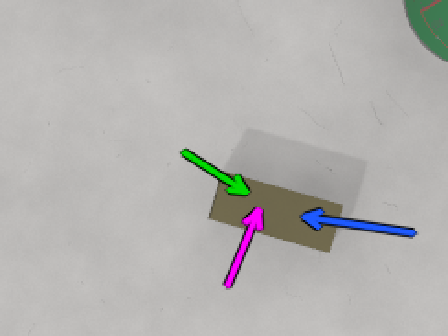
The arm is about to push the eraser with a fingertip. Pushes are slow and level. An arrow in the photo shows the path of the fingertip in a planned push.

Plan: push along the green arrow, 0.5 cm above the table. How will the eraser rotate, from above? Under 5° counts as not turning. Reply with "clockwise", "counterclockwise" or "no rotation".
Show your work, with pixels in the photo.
The push goes from (184, 152) to (245, 191).
In the photo, it goes mostly right.
The center of mass is at (275, 212).
The push's line passes through the center of mass.
Pushing right, through the center of mass, slides it with almost no turn.
Answer: no rotation
